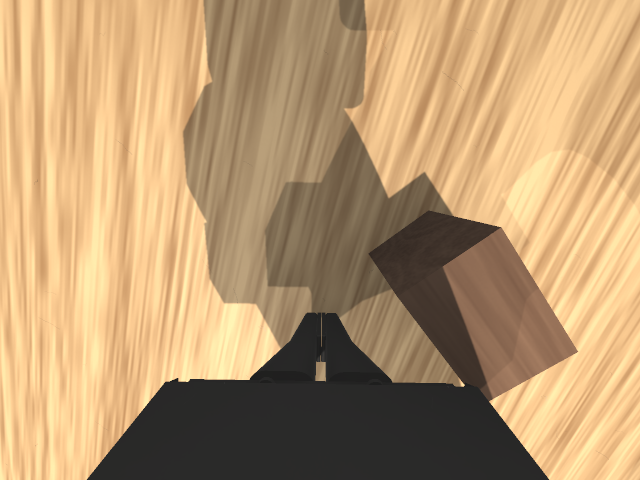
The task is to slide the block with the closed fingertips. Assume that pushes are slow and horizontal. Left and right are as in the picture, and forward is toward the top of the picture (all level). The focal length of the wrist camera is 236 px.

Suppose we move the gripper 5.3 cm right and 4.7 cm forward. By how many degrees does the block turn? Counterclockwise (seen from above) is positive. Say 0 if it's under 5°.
-61
